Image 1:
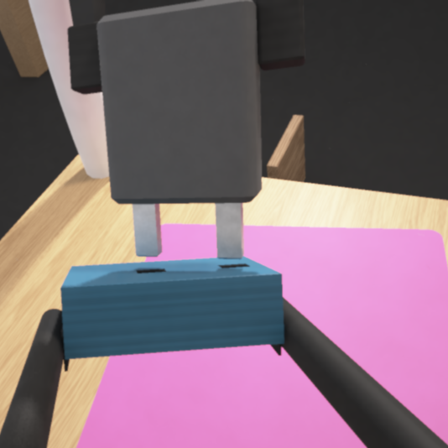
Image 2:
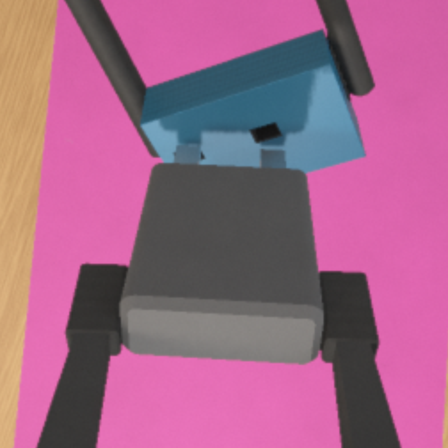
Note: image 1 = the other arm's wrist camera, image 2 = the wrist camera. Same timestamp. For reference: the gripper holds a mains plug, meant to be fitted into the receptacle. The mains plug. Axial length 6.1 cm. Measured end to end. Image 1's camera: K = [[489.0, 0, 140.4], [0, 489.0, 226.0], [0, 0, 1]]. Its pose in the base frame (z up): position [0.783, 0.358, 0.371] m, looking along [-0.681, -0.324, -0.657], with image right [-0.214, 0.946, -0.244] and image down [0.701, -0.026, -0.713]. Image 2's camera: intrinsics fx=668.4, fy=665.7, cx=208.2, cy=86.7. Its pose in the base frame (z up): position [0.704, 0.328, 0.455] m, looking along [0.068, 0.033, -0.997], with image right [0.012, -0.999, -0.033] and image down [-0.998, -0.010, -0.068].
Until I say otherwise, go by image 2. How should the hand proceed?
Tilt the mains plug's back end 8° away from the viewer, pivoting on its leading end. Twist it 24° anticlockwise, as seen from its back end. Move the mains plug 0.9 mm to the left. Then guide it straight in.

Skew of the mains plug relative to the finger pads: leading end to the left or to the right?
right

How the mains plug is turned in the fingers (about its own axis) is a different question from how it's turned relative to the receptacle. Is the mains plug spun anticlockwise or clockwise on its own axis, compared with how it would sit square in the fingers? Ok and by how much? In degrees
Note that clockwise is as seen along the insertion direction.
0°

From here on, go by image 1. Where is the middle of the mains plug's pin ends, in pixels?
(188, 256)

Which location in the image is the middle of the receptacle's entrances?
(192, 268)

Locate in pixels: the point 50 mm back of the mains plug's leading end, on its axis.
(178, 57)

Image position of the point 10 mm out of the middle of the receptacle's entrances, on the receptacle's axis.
(191, 230)

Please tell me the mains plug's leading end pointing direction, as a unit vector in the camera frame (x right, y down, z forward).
[0.07, 0.98, 0.20]

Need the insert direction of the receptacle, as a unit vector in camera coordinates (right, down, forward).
[0.05, 1.00, 0.07]

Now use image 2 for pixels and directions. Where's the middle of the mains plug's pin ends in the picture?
(230, 152)

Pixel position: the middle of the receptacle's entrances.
(226, 144)

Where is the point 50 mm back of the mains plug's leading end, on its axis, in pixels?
(222, 293)

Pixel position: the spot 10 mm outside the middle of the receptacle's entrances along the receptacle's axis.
(226, 170)

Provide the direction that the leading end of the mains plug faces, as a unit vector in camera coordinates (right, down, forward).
[0.06, -0.47, 0.88]

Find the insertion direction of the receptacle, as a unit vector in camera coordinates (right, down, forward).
[0.03, -0.58, 0.81]

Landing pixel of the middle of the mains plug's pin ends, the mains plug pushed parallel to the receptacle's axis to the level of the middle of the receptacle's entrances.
(230, 145)

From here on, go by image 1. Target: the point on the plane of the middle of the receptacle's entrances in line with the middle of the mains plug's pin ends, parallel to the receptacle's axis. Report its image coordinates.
(189, 268)
